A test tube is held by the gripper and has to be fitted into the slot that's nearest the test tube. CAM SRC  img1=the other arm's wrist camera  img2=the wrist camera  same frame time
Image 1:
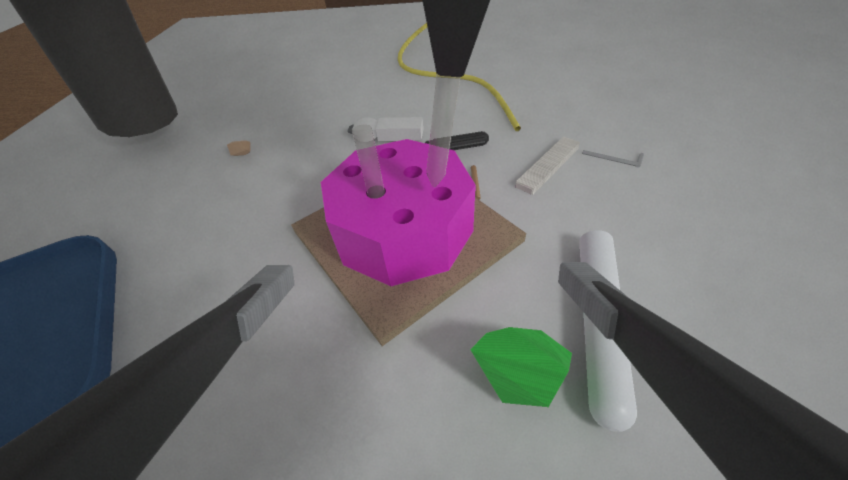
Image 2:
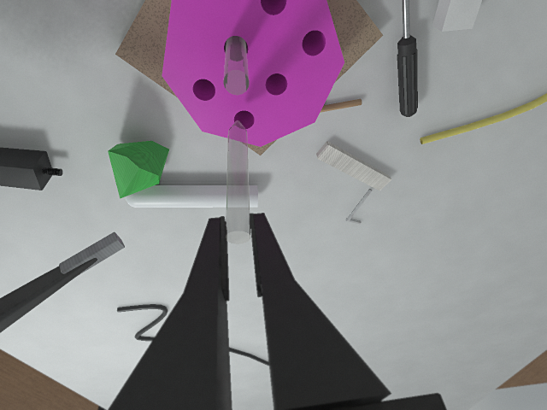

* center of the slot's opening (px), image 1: (441, 193)
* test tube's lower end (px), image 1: (434, 185)
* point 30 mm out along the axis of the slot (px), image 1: (439, 150)
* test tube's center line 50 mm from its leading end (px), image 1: (444, 105)
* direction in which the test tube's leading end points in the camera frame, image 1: [-0.07, 0.63, 0.77]
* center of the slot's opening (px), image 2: (244, 120)
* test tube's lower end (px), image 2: (237, 122)
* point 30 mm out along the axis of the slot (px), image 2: (245, 147)
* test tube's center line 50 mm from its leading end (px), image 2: (237, 188)
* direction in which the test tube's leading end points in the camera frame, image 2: [-0.07, -0.79, 0.61]
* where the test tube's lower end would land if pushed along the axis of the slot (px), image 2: (237, 114)
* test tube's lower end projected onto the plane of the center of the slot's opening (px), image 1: (434, 197)
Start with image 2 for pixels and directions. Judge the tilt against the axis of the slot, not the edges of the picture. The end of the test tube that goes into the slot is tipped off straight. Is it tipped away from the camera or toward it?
toward
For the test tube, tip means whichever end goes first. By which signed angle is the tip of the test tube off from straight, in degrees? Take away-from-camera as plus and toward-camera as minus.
-9°
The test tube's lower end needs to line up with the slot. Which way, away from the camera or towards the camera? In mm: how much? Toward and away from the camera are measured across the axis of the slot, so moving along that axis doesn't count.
away, 3.4 mm
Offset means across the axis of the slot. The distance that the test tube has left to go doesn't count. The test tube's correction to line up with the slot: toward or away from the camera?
Away
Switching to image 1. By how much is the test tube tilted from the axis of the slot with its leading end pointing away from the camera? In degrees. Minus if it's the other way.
2
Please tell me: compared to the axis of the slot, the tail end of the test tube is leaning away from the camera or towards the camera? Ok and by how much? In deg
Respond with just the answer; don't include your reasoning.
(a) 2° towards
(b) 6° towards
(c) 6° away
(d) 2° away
a
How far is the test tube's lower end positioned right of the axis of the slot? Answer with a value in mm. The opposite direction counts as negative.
-4.2
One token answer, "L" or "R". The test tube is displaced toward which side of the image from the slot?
L
